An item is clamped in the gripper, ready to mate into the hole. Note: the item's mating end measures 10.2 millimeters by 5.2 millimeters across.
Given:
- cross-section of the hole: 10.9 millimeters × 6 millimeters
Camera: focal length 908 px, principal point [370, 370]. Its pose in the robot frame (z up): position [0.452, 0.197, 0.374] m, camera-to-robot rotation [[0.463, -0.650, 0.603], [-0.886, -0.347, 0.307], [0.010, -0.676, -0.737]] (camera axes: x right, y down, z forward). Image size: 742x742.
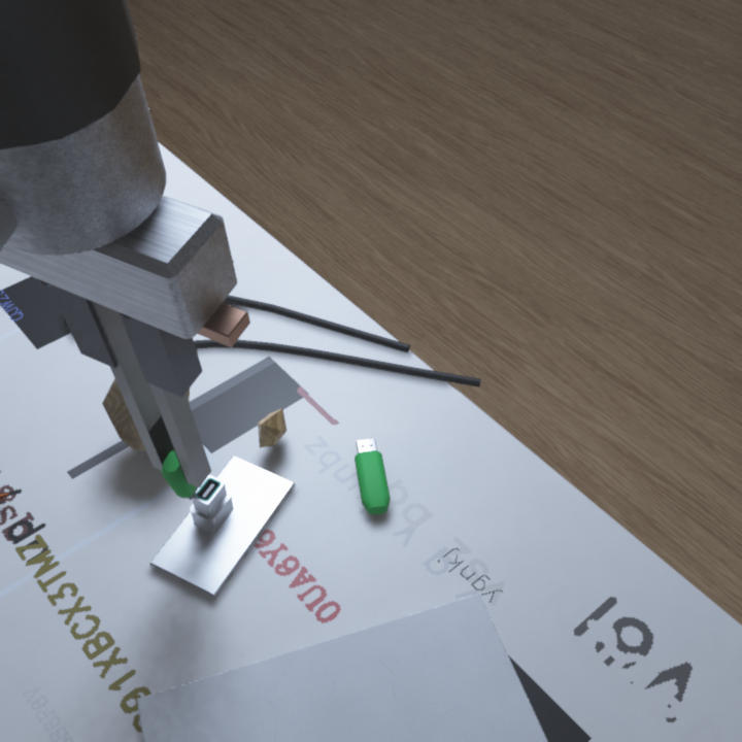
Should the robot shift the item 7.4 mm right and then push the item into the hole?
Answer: Not yet. Tilt the item's tail end 6.4° right and 18.1° to the far side, pivoting on its tip. Then make that move, and guide it straight in.

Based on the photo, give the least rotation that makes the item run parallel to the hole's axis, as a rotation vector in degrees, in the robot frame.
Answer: [-8, 17, 0]

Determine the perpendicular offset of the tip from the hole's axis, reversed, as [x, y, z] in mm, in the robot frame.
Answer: [5.3, -5.1, 0.0]

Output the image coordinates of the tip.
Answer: [191, 489]

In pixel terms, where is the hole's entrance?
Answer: [208, 489]

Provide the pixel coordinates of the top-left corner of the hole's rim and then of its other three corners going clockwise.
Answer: [209, 478], [220, 483], [206, 500], [196, 495]

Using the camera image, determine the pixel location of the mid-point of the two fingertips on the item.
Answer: [182, 469]

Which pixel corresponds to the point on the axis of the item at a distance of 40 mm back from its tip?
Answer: [174, 463]

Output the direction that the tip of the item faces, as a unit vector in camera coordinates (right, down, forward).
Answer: [0.01, 0.40, 0.92]

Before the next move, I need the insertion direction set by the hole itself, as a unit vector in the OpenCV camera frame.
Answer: [-0.01, 0.68, 0.74]

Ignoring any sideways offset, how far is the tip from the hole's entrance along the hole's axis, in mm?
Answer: 3.5 mm

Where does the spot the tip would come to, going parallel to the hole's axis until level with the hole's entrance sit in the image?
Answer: [192, 493]

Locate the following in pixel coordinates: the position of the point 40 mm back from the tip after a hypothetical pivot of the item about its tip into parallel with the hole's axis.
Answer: [179, 436]

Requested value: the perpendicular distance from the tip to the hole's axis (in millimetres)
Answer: 7.4 mm
